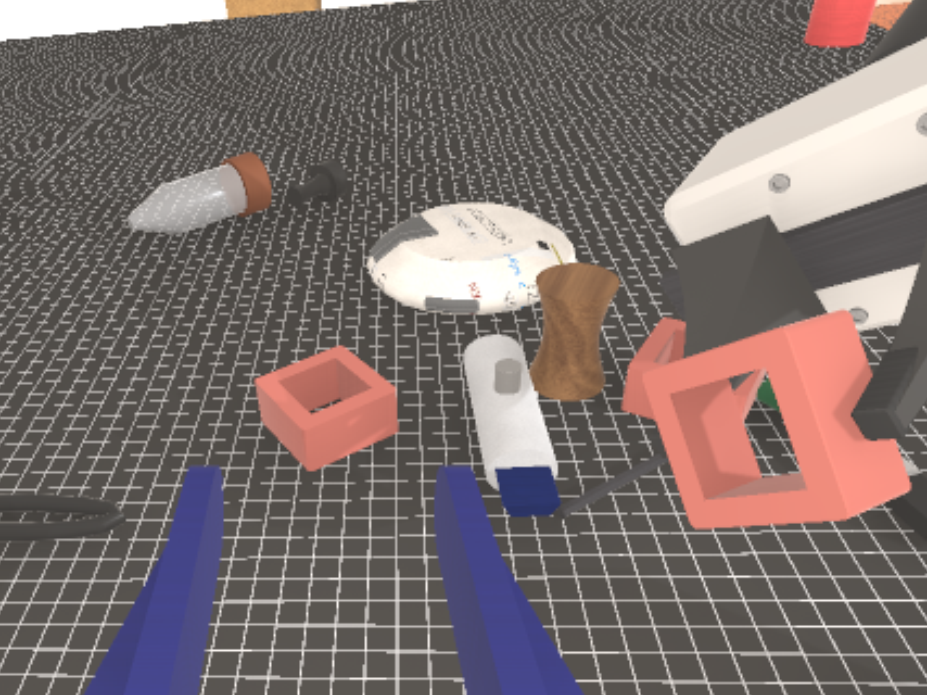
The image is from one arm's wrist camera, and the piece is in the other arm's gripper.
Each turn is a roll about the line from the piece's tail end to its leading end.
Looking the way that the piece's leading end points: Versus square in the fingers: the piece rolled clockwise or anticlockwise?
clockwise
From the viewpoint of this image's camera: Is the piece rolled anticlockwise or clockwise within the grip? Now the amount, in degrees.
5.0 degrees anticlockwise
